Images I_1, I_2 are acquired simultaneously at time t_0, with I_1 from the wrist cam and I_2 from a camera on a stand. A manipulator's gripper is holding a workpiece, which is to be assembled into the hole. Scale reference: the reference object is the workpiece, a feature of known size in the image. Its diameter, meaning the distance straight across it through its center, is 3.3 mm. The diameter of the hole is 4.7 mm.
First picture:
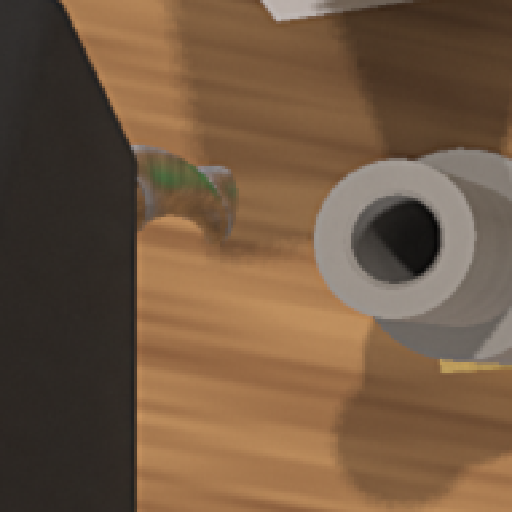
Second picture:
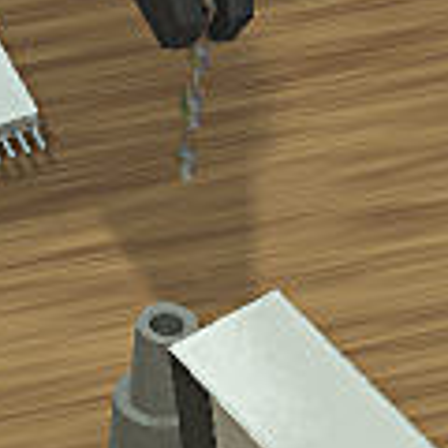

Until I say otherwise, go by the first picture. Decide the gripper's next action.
It's lined up and straight, so slide it straight in.
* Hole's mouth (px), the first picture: [394, 238]
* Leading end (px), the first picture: [218, 206]
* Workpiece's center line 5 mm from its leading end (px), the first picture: [172, 196]
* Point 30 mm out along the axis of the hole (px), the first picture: [177, 187]
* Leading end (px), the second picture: [183, 174]
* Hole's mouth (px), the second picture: [167, 323]
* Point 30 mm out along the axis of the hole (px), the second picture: [188, 150]
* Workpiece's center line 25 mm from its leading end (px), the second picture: [202, 18]
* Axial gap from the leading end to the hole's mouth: 25.8 mm
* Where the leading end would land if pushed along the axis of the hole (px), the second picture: [165, 321]
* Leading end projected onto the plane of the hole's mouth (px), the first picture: [396, 247]
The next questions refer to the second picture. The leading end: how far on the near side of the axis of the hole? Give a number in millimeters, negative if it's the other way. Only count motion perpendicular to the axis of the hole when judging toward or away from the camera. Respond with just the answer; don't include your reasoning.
-0.3
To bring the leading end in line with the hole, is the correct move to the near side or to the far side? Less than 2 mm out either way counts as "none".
none
